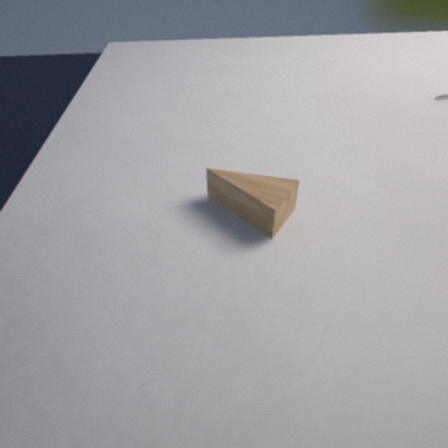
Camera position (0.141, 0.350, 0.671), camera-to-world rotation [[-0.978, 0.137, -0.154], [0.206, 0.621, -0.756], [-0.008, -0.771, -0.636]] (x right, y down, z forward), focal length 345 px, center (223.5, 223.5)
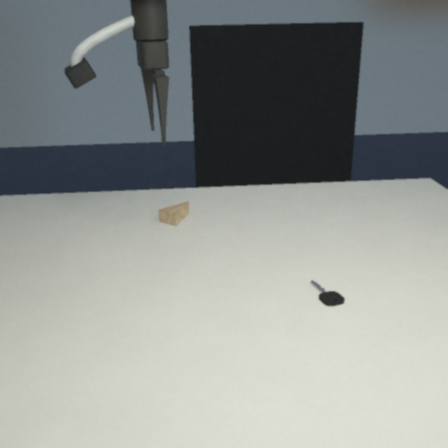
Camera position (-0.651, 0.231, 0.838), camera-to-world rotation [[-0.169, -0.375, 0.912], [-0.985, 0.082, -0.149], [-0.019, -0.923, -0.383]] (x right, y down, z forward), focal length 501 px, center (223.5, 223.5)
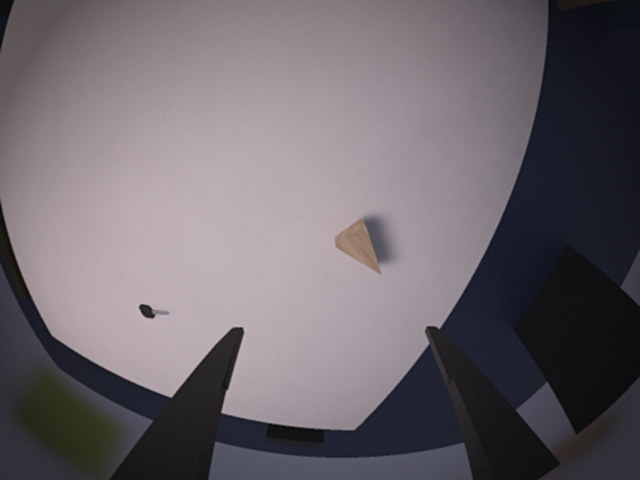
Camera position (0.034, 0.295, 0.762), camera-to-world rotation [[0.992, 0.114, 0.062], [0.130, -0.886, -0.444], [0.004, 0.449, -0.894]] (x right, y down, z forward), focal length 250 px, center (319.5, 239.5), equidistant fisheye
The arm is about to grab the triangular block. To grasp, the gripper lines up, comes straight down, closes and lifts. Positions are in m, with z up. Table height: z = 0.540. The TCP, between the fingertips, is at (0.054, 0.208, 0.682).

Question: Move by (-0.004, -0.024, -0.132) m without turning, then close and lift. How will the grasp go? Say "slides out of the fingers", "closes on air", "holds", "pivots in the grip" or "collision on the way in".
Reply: collision on the way in

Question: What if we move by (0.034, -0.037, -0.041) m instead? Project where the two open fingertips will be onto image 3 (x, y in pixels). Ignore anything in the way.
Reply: (308, 328) and (429, 323)

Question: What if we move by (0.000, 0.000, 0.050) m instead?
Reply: (217, 426) and (460, 417)

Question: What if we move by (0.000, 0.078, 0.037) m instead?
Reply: (185, 189) and (559, 207)

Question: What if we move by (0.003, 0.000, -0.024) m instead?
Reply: (259, 299) and (416, 299)
